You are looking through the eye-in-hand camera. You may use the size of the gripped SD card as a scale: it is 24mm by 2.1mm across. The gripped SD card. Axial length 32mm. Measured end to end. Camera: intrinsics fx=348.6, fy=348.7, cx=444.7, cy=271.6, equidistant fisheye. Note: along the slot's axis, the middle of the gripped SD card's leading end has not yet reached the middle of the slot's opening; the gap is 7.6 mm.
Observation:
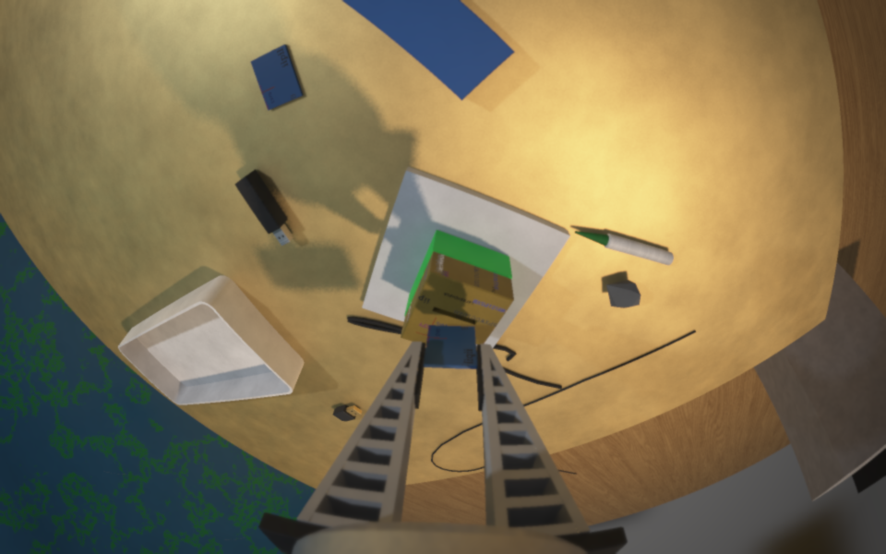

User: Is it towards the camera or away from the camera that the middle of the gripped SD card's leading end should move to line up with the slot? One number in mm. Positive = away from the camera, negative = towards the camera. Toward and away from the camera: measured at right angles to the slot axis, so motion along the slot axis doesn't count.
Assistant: -1
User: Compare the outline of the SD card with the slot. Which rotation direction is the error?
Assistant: Counterclockwise
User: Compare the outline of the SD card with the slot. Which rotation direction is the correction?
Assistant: Clockwise
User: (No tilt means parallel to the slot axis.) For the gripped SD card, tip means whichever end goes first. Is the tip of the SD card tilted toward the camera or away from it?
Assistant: away
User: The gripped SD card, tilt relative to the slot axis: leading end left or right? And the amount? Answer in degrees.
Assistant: Left, 1.3 degrees
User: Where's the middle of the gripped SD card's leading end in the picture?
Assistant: [451, 327]
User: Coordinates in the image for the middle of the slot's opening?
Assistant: [455, 316]
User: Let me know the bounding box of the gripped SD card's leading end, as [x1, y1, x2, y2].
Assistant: [428, 324, 474, 329]
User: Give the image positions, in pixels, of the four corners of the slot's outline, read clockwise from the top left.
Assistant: [434, 306], [477, 320], [475, 324], [431, 311]
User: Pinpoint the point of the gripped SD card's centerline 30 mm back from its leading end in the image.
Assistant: [450, 364]
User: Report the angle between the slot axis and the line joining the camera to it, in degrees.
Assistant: 43.9 degrees
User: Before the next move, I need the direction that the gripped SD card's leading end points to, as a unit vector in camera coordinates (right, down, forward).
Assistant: [0.04, -0.42, 0.91]
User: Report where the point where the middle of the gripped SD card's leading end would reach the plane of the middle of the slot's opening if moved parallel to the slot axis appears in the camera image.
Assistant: [452, 317]
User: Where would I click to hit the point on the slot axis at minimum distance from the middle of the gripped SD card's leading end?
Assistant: [454, 326]
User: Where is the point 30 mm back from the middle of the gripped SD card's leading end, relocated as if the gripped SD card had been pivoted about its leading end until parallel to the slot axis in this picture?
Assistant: [448, 373]
